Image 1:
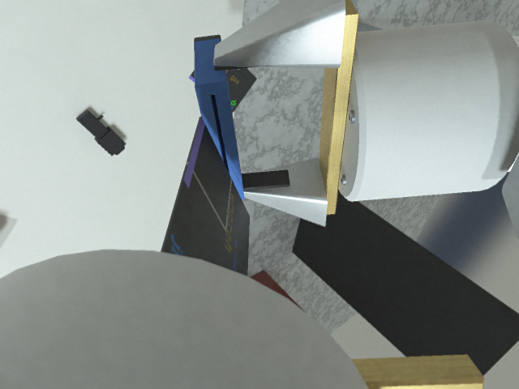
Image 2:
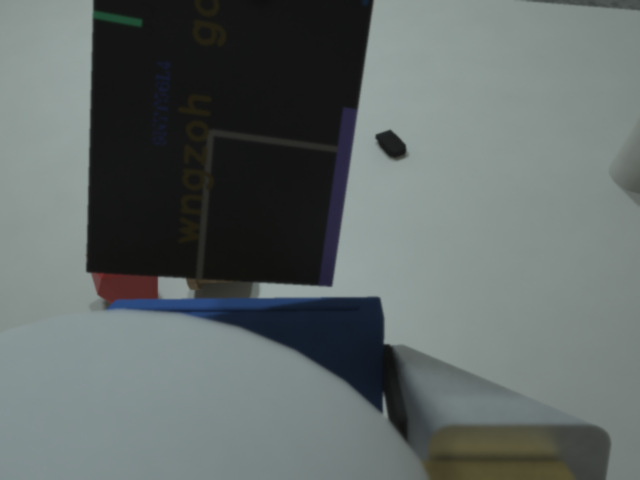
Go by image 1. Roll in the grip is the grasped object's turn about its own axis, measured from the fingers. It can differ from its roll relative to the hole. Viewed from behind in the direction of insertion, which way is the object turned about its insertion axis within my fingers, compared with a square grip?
Anticlockwise
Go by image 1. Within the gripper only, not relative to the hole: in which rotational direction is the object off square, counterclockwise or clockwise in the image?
Counterclockwise
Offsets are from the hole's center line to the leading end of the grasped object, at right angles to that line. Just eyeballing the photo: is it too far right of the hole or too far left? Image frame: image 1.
It's too far right.
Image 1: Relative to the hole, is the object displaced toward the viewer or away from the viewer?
Away from the viewer
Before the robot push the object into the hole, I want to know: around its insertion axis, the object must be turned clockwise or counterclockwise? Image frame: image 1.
Clockwise
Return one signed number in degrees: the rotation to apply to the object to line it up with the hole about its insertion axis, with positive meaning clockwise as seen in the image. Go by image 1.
14
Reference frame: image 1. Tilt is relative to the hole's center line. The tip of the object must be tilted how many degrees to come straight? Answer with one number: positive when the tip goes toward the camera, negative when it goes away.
+9°
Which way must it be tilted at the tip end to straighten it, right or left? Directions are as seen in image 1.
left
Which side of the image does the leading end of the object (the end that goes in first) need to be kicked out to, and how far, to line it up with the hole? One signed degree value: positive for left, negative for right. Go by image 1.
7°
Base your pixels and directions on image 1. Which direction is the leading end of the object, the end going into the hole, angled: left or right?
right
